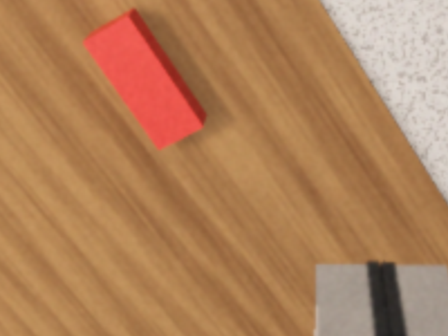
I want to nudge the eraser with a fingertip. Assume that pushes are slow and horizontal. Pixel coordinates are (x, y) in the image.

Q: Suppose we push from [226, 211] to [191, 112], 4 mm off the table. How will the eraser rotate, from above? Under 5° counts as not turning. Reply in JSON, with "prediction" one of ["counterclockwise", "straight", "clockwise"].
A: {"prediction": "counterclockwise"}
